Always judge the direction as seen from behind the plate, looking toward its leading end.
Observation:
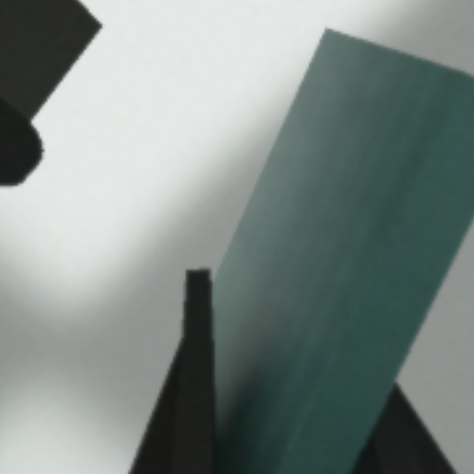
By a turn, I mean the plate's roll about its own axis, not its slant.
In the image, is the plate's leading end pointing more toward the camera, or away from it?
away

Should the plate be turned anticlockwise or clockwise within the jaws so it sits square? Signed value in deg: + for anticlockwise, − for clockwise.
25
